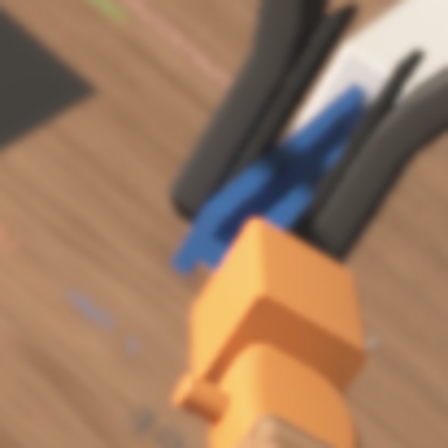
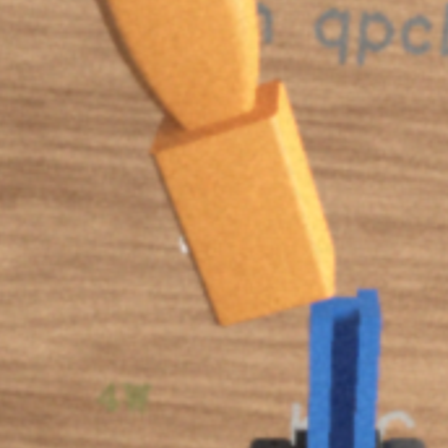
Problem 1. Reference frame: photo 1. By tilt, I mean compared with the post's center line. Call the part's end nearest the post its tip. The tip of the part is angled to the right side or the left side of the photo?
It is angled to the left side.

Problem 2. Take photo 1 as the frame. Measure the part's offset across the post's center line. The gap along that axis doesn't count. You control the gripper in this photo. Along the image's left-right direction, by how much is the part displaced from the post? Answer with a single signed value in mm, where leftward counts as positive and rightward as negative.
-5.8 mm

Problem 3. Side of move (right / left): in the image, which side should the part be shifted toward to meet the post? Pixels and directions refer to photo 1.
Left

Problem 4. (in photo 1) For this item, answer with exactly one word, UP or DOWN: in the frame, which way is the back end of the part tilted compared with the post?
DOWN

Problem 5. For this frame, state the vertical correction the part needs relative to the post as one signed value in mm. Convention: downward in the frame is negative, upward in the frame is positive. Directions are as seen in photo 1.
+2.6 mm

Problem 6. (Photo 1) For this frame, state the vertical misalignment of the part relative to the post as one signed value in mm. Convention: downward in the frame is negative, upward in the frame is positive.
-2.6 mm

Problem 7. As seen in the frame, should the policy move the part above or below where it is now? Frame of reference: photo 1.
Above
